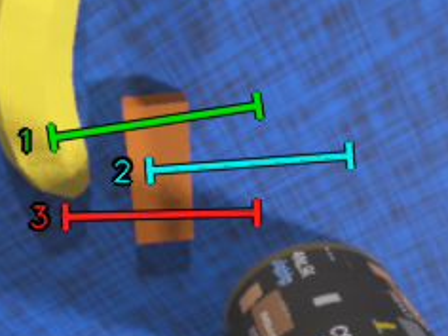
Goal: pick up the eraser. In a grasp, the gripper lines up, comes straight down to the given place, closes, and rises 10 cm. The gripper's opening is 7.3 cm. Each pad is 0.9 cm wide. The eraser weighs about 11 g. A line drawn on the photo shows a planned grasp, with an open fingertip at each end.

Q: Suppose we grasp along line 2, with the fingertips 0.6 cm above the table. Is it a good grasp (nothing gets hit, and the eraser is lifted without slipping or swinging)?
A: No.
